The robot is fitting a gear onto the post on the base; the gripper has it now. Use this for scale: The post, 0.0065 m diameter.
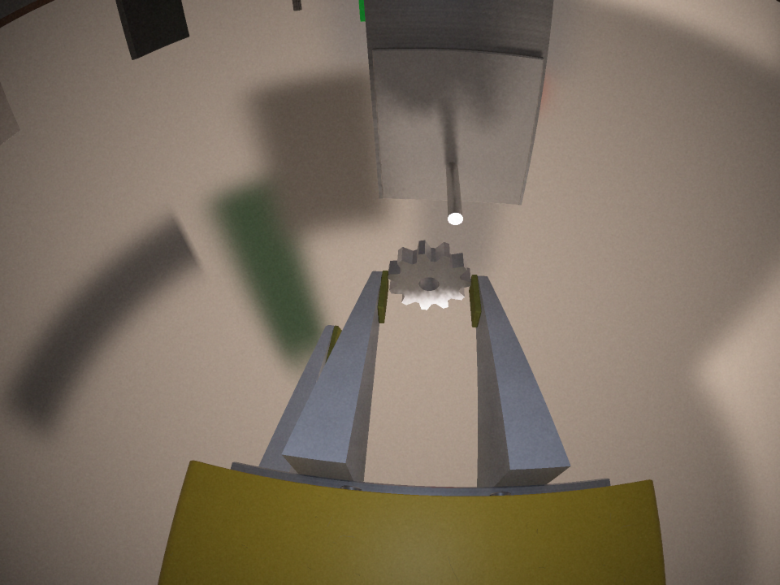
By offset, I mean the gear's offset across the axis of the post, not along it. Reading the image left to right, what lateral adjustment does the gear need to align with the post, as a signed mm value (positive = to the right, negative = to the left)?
+11 mm
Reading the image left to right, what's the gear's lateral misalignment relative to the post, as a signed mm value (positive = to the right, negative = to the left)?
-11 mm
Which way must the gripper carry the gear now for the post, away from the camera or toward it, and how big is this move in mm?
Toward the camera, 7 mm.
